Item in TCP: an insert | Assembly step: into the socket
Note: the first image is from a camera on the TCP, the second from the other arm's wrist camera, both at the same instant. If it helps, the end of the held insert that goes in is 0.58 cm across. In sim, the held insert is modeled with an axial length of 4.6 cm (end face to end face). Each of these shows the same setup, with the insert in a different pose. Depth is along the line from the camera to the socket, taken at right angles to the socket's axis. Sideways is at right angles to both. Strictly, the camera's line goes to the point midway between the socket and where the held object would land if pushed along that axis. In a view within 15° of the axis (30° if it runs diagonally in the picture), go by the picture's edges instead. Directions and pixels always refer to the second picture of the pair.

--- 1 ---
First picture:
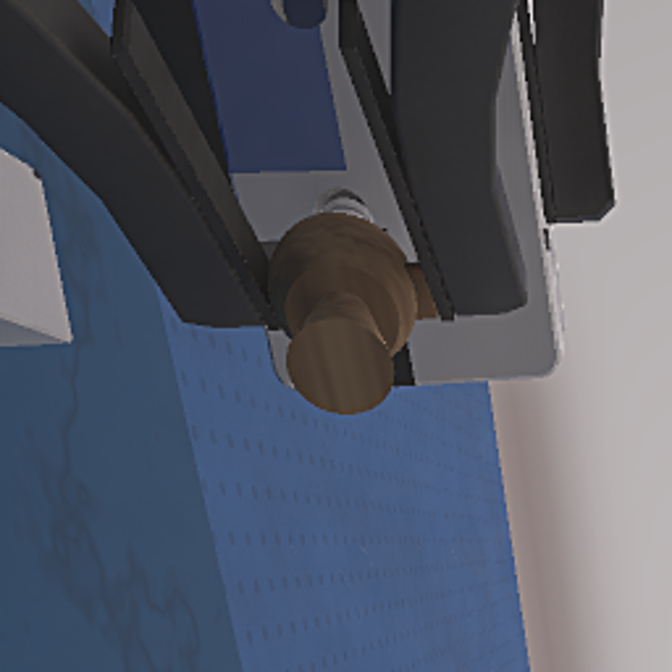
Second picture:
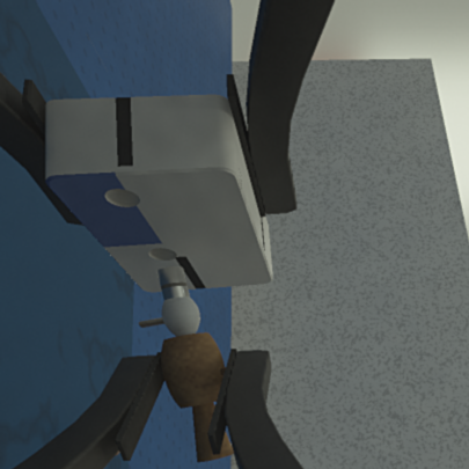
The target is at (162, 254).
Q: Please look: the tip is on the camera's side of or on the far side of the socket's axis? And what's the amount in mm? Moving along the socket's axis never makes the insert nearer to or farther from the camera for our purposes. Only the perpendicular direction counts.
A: 1 mm to the far side
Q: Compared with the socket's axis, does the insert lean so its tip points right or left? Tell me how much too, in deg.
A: 10° left
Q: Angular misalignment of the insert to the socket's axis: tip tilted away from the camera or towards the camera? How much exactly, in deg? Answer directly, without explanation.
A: 15° towards
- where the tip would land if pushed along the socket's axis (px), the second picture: (169, 256)

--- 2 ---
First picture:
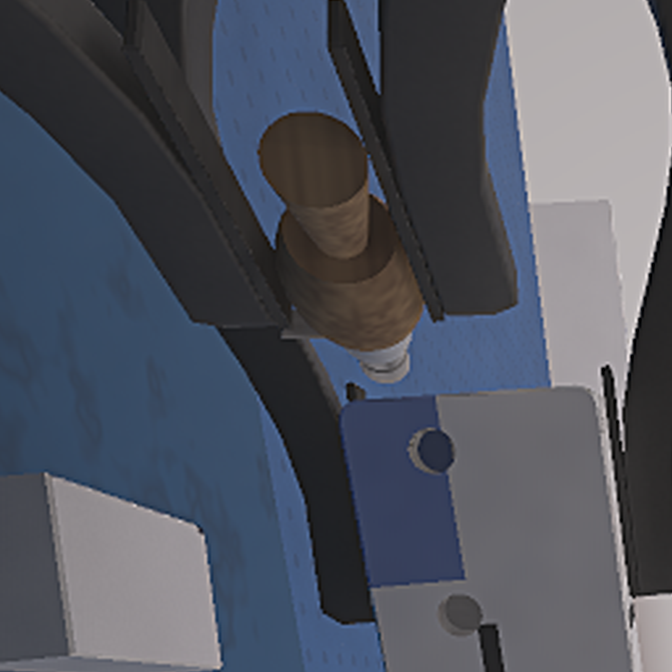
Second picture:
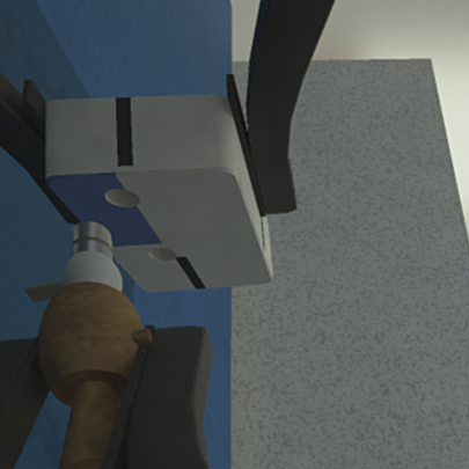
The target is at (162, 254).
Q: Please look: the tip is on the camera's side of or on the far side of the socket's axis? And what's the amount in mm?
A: 31 mm to the camera's side
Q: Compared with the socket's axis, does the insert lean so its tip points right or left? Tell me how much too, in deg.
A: 1° left
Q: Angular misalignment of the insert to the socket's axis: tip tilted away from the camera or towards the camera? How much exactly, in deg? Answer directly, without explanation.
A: 20° away
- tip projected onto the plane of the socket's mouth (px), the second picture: (90, 161)

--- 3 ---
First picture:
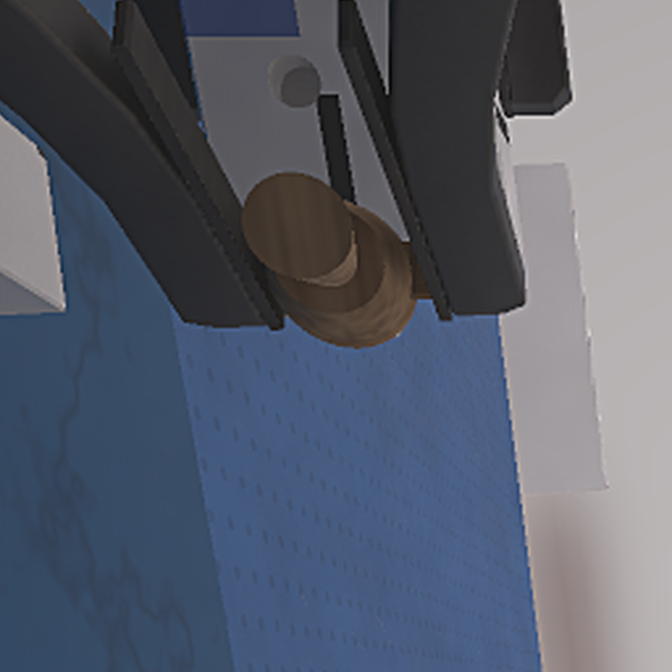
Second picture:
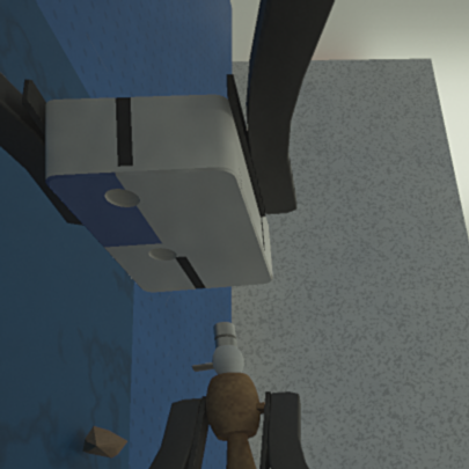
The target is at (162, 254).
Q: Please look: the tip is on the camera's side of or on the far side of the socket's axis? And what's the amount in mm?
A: 26 mm to the far side
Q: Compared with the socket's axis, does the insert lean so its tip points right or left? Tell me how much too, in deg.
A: 2° left
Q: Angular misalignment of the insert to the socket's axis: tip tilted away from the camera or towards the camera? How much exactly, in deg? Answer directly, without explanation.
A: 5° away
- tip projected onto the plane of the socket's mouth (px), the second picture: (222, 300)

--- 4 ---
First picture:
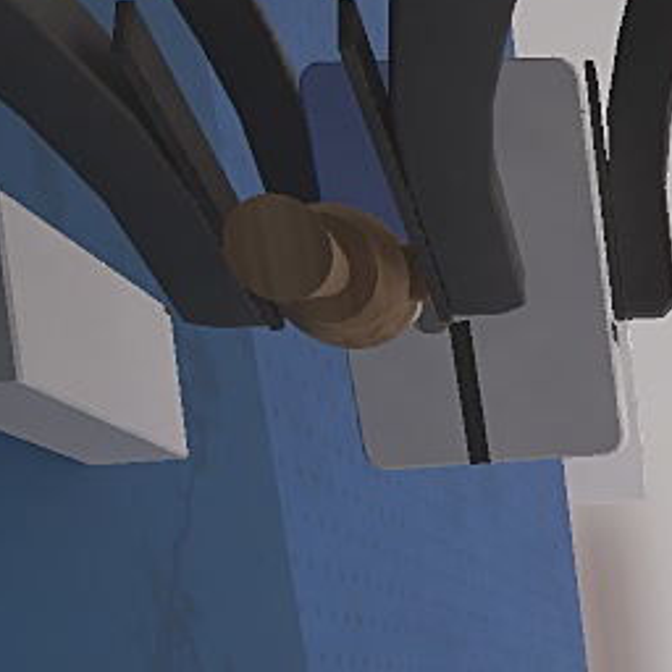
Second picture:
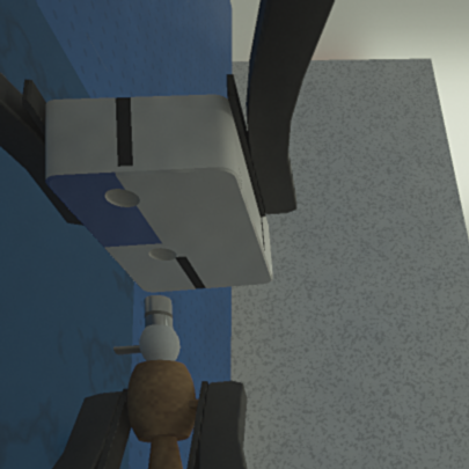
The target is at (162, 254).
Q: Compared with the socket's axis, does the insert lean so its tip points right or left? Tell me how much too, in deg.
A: 0°
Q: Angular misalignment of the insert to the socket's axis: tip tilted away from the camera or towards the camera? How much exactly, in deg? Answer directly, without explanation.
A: 0°
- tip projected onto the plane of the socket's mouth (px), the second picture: (155, 255)
